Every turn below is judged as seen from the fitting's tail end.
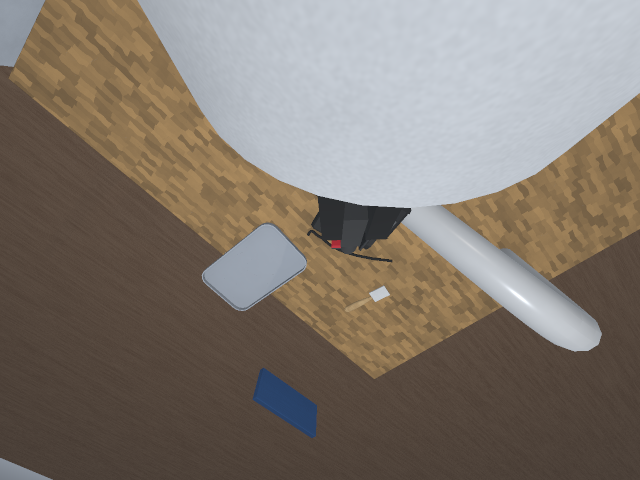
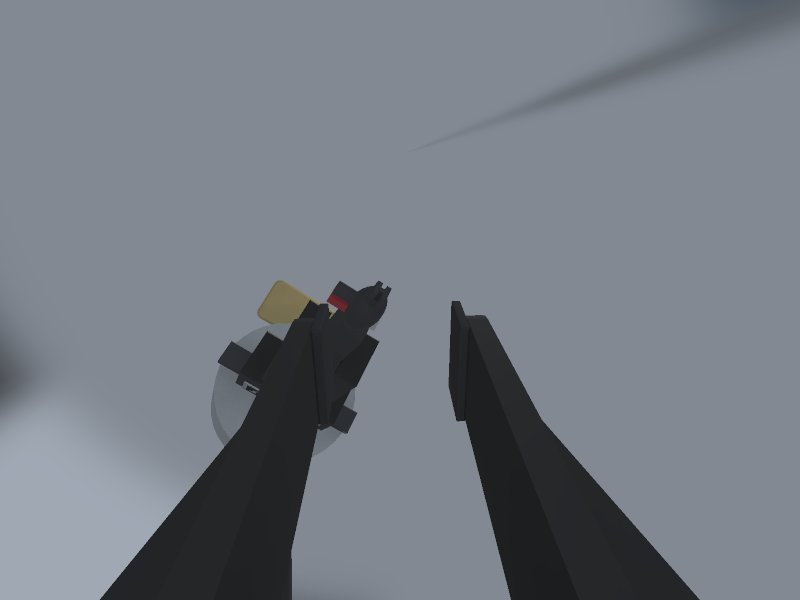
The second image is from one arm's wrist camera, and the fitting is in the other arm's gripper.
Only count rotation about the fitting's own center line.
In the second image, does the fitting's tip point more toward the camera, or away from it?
Toward
